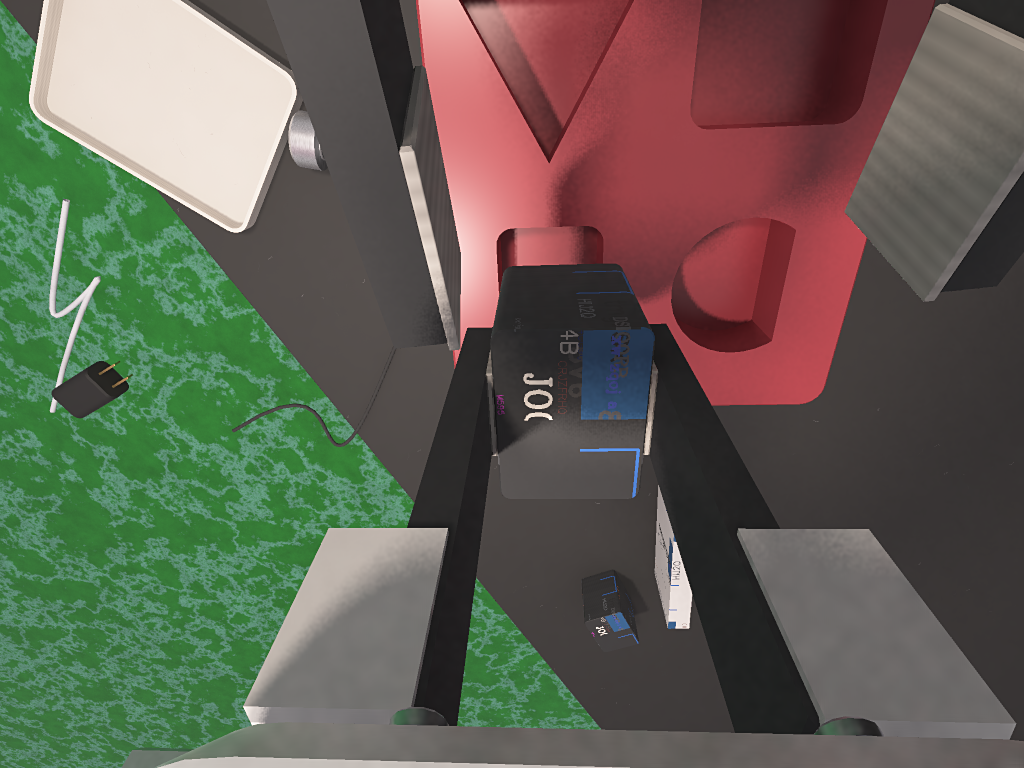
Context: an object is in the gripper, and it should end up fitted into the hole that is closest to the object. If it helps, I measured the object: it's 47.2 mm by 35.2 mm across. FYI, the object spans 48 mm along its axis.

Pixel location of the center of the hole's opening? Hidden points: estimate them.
[549, 293]
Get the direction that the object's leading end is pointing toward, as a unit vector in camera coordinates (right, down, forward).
[0.04, -0.49, 0.87]
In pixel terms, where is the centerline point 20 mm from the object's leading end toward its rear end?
[565, 368]
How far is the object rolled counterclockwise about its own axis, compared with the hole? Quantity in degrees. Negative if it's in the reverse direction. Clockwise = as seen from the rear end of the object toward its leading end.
0
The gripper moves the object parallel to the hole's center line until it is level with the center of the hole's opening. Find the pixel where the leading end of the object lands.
[556, 280]
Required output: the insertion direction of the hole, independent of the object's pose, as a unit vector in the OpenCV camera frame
[0.05, -0.48, 0.87]
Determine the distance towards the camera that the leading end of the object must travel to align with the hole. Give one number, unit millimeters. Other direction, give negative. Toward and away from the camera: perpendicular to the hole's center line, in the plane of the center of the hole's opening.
-5.6
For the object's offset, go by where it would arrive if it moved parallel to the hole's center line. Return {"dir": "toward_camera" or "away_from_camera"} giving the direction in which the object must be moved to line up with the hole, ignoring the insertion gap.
{"dir": "away_from_camera"}
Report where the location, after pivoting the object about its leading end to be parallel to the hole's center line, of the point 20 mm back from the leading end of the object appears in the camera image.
[565, 367]
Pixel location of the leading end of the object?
[562, 338]
